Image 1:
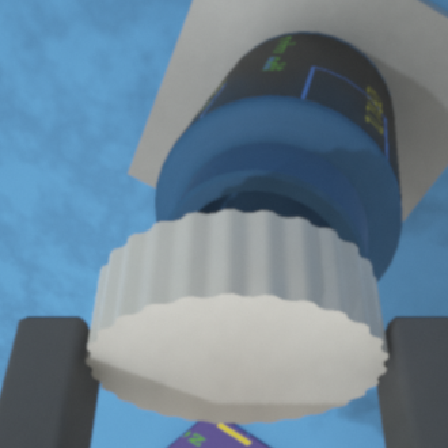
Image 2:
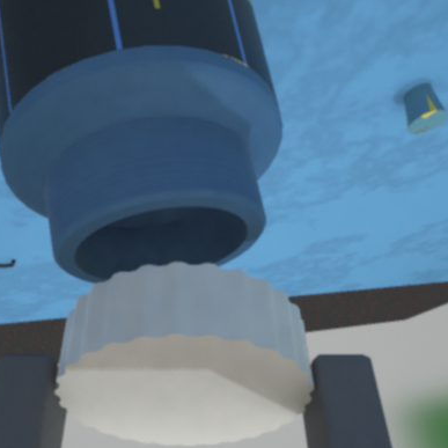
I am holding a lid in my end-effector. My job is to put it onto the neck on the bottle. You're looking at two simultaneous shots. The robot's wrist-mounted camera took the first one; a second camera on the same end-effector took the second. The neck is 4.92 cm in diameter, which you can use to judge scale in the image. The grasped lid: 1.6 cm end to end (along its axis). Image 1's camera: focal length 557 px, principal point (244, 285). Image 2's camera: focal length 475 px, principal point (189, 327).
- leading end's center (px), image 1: (237, 300)
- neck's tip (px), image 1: (260, 268)
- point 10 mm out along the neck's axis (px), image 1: (253, 293)
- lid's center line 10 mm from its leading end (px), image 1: (237, 344)
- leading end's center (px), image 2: (185, 339)
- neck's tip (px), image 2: (162, 249)
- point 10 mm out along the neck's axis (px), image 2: (170, 290)
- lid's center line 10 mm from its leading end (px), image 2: (184, 377)
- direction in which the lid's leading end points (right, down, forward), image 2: [0.00, -0.83, 0.55]
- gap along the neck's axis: 20.7 mm
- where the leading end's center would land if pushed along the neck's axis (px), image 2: (169, 258)
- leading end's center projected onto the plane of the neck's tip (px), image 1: (255, 246)
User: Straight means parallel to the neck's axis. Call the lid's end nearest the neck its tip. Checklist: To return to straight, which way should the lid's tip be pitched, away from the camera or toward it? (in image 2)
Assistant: The tip should be pitched 21° toward the camera.
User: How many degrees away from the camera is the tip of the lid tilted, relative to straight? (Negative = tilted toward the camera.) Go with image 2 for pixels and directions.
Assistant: 21°
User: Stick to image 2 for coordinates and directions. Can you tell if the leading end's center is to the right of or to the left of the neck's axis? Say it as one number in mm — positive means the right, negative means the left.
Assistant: +1.2
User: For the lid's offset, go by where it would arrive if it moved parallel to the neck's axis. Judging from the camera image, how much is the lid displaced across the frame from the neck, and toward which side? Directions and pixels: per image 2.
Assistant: 1.2 mm toward the right
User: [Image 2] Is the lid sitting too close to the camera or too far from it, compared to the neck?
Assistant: Too far
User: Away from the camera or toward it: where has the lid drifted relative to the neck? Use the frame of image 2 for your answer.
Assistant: Away from it
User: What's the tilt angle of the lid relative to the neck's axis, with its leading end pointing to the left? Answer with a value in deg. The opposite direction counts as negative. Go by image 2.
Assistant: -10
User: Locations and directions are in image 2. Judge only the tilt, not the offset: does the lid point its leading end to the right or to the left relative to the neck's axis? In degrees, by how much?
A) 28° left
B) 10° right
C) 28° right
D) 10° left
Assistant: B
